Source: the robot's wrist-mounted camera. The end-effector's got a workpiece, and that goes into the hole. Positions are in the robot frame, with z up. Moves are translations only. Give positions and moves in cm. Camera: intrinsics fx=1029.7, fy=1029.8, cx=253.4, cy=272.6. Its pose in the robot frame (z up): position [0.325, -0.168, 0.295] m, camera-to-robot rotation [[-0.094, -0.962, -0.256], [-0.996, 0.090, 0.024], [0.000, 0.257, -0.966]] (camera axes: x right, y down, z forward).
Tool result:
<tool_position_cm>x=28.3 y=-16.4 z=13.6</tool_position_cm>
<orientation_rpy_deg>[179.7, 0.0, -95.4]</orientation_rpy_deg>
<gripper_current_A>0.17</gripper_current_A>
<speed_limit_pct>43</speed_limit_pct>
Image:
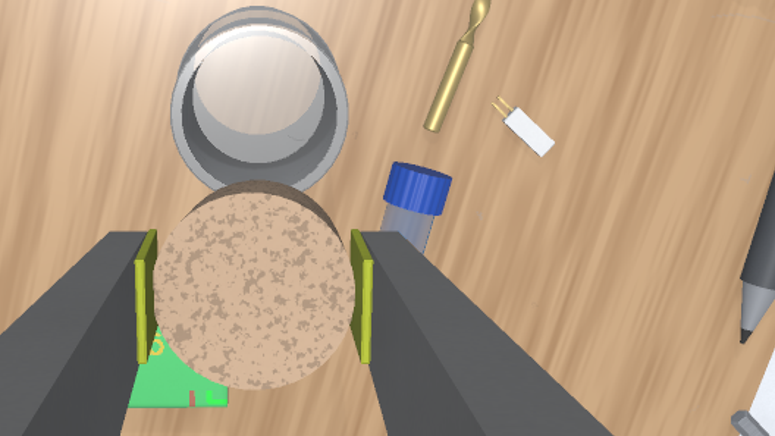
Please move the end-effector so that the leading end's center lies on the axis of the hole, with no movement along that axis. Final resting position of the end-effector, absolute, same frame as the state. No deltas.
x=30.5 y=-16.6 z=13.6
